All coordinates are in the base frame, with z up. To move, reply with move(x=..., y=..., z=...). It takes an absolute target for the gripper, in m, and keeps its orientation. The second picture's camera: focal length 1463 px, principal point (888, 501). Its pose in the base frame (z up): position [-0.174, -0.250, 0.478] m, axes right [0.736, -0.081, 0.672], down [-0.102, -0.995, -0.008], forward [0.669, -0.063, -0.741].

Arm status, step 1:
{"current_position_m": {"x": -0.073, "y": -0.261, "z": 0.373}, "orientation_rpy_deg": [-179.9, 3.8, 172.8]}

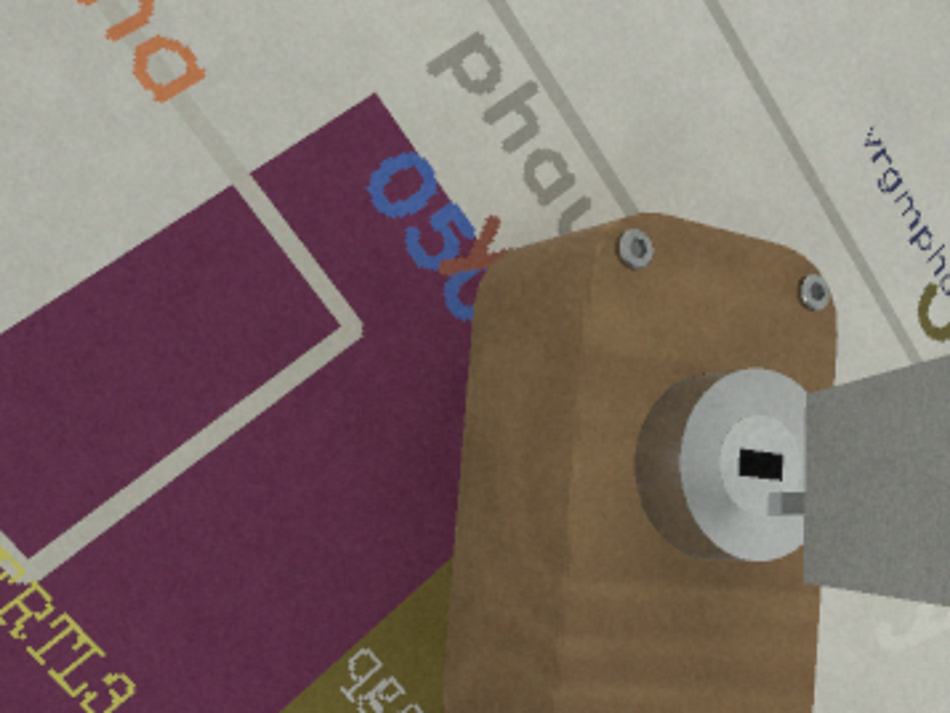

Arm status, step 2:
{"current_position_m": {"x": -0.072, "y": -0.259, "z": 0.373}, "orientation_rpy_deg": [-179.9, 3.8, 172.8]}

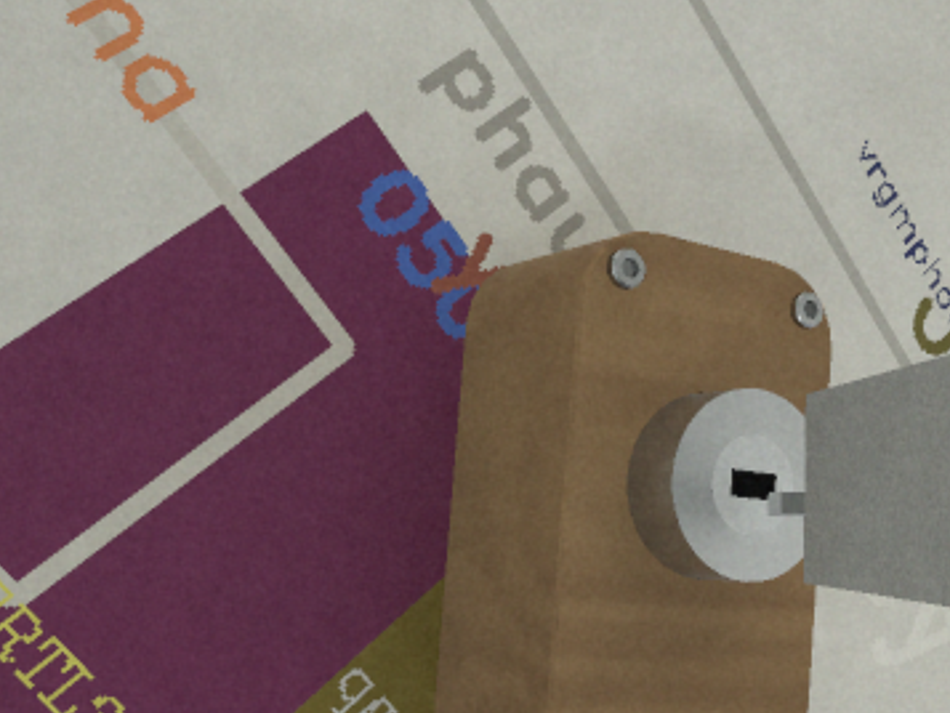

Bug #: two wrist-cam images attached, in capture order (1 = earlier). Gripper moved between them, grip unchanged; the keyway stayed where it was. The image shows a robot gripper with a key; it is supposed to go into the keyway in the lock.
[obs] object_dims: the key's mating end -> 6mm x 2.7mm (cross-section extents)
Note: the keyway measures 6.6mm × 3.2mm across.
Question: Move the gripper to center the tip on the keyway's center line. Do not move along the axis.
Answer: move(x=-0.071, y=-0.257, z=0.373)
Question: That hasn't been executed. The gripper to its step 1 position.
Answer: move(x=-0.073, y=-0.261, z=0.373)
